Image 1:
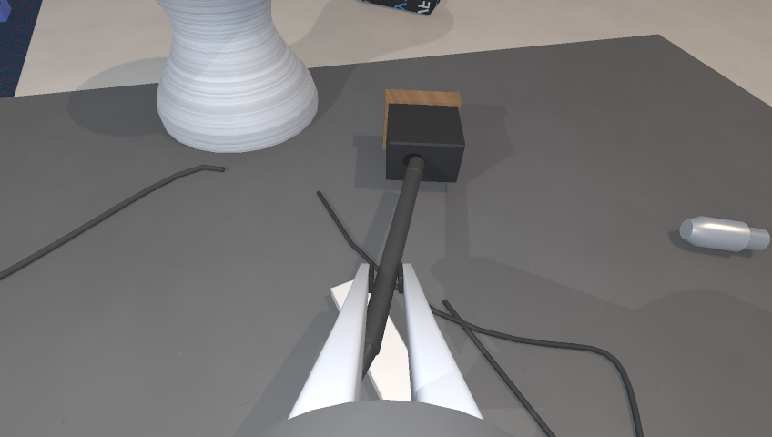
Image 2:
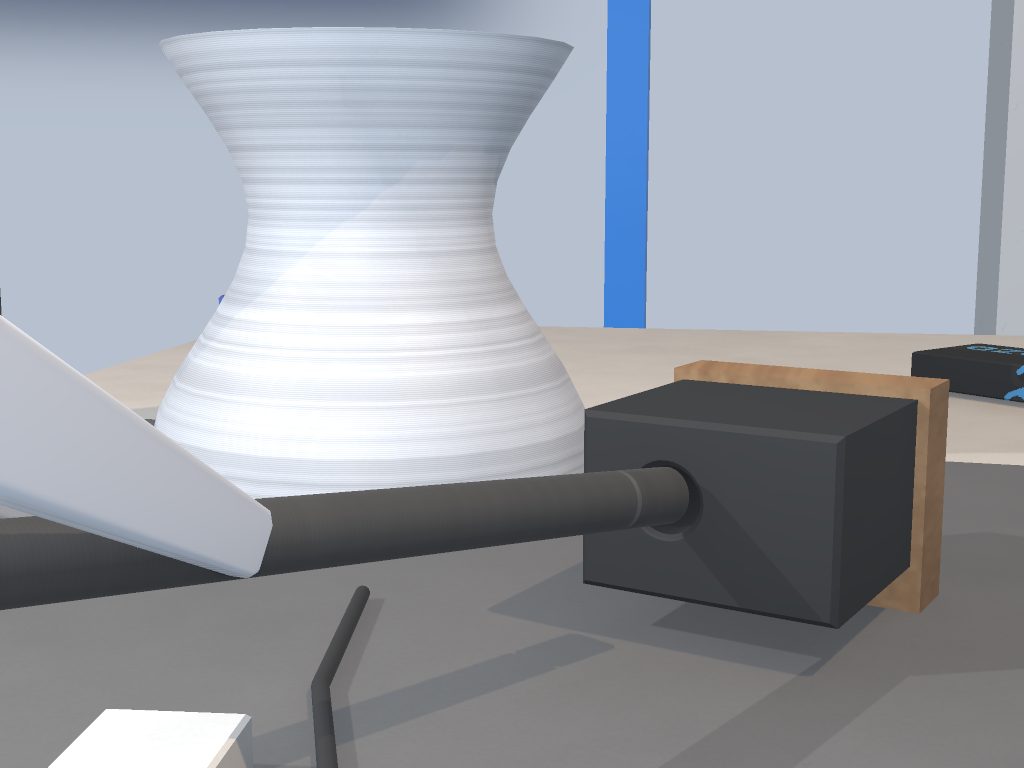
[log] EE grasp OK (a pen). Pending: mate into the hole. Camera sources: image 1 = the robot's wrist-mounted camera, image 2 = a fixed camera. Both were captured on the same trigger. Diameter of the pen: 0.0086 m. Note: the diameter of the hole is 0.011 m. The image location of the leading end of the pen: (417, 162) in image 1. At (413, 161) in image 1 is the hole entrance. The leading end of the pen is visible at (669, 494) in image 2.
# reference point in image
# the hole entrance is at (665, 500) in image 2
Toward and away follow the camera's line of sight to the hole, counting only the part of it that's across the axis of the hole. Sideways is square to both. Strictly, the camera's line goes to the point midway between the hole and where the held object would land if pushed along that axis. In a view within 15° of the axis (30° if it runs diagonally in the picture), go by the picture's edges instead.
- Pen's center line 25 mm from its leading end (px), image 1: (410, 188)
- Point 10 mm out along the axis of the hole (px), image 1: (414, 173)
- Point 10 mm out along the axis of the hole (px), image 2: (636, 514)
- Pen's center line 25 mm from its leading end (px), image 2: (562, 506)
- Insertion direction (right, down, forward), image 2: [0.52, -0.13, 0.84]
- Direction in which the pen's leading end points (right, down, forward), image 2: [0.68, 0.00, 0.73]
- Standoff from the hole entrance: 2.3 mm
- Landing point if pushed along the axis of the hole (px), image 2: (676, 491)
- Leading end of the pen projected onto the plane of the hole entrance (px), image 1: (416, 159)

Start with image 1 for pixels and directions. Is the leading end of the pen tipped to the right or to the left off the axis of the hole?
Right

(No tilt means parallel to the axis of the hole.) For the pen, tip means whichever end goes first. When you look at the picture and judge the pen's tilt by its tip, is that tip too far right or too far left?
The tip is too far right.

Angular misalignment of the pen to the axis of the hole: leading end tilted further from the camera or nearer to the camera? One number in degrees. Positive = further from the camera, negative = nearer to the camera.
+8

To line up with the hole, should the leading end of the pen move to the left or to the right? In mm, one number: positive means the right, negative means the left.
-2.0

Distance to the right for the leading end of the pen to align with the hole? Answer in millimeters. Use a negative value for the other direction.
-2.0

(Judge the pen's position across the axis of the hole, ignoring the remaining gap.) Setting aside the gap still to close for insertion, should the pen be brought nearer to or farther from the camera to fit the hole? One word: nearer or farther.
farther

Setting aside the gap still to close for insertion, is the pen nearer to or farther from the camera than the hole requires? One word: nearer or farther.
nearer

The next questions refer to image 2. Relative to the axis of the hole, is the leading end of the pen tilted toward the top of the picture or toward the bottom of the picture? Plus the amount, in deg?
11° down

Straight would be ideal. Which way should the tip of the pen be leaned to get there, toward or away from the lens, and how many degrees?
Away from the lens, 7°
